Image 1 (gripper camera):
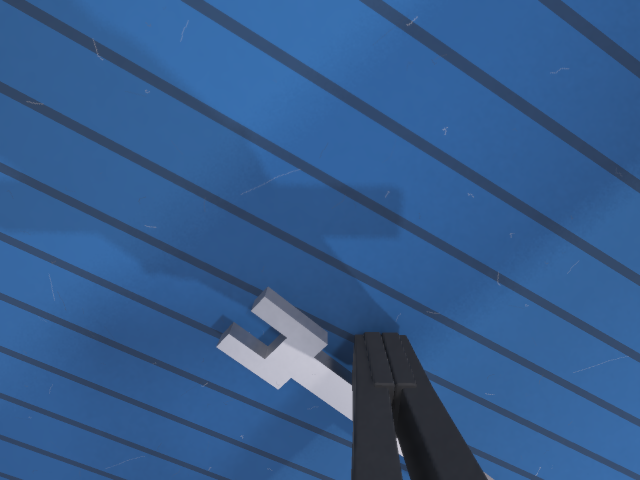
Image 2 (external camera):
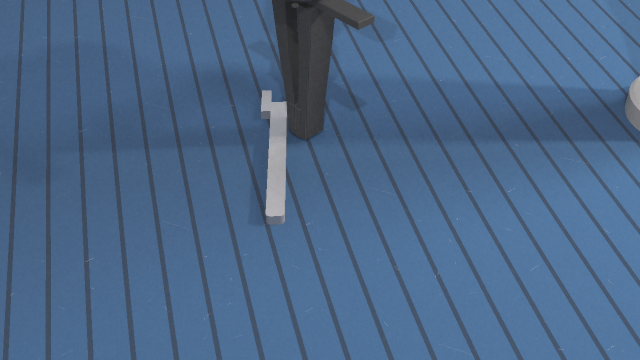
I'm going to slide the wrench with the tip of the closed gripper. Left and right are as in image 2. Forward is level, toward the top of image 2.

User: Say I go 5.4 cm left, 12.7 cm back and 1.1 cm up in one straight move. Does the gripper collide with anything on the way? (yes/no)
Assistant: yes
